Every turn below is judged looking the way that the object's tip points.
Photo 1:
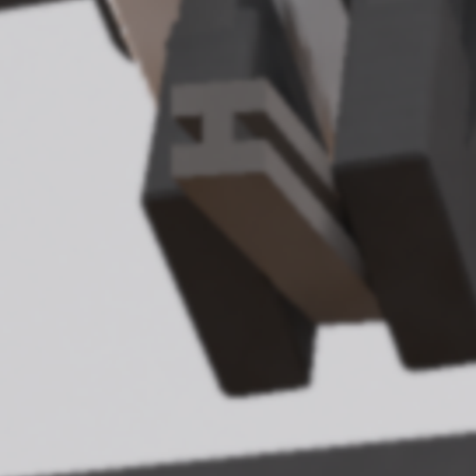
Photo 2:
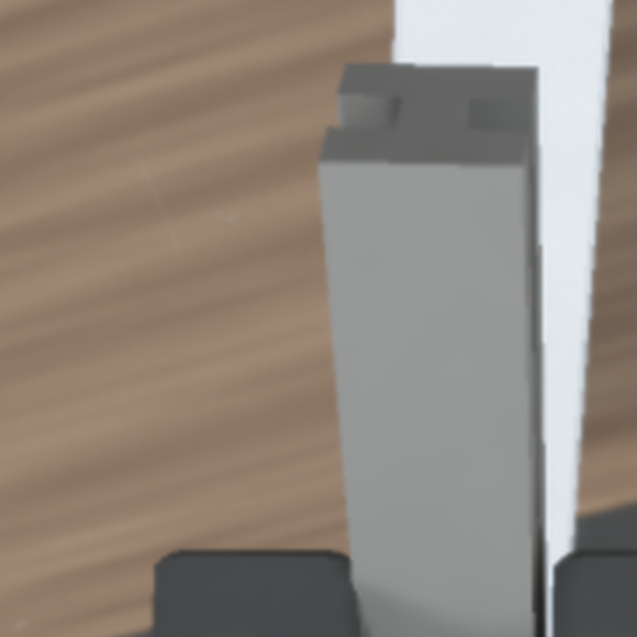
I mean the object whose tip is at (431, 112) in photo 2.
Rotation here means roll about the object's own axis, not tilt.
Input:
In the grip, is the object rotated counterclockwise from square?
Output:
yes
